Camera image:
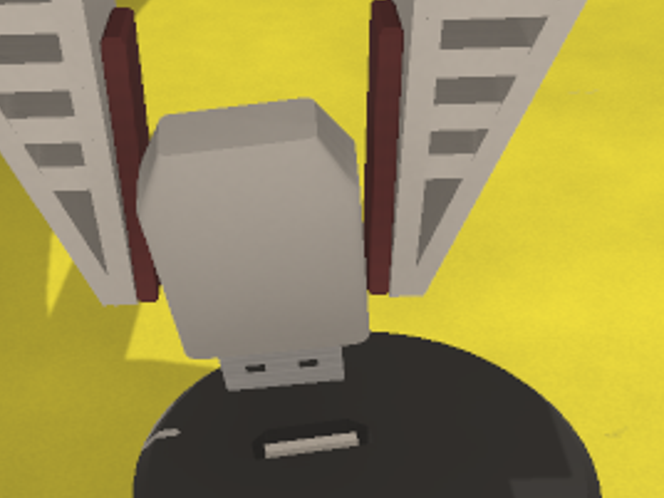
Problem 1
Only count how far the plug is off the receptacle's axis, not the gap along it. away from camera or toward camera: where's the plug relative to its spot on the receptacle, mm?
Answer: away from camera, 5.6 mm

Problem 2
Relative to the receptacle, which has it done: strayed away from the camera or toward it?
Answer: away

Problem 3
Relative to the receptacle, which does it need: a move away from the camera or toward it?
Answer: toward

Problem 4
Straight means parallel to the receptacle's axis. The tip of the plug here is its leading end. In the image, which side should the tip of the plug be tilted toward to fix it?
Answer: Left

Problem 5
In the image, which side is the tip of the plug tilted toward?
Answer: Right

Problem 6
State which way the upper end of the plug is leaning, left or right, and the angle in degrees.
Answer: Left, 5.4 degrees

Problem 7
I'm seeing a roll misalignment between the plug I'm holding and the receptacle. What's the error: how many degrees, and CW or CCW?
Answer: 9.1° CW

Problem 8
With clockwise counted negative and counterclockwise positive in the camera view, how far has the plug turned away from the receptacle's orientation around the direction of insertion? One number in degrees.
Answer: -9.1°

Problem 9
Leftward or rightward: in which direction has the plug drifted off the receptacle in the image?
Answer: Leftward

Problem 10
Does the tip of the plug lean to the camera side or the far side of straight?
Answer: It leans to the far side, by 16.0°.

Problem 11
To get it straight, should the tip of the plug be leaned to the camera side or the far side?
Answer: Lean it 16.0° to the camera side.
